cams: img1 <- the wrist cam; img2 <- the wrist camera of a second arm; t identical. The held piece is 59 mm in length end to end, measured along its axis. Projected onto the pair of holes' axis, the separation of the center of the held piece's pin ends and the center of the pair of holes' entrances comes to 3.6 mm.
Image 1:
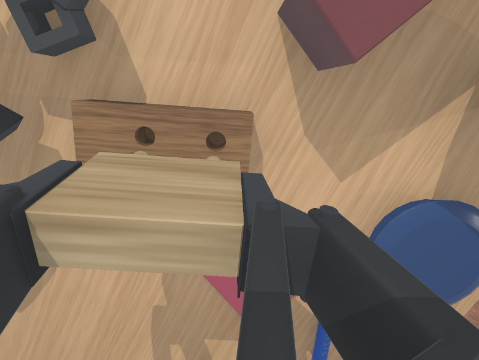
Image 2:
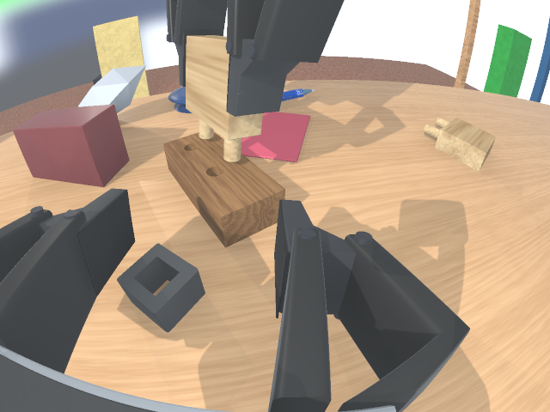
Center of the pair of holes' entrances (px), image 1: [180, 139]
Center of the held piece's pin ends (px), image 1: [177, 162]
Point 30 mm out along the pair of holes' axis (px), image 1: [165, 153]
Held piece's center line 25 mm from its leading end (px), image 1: [165, 187]
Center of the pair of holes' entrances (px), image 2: [202, 158]
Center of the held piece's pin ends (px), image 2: [218, 147]
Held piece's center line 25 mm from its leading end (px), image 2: [219, 103]
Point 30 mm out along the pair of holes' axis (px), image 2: [195, 106]
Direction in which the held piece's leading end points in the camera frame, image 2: [-0.10, 0.81, 0.57]
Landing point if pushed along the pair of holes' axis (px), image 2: [218, 152]
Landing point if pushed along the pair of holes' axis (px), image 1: [179, 160]
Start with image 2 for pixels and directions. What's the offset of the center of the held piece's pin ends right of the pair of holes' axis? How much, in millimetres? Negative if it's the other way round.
9.3
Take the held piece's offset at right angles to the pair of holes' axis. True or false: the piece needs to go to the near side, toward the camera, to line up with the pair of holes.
True
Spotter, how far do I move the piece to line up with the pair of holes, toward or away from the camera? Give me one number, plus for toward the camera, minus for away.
+3.2 mm
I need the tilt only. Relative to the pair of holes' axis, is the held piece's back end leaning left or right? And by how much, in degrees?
7° right
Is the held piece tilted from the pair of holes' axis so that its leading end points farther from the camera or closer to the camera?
Closer
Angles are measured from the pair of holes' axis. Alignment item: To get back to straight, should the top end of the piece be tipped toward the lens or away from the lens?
The top end should be tipped 3° toward the lens.
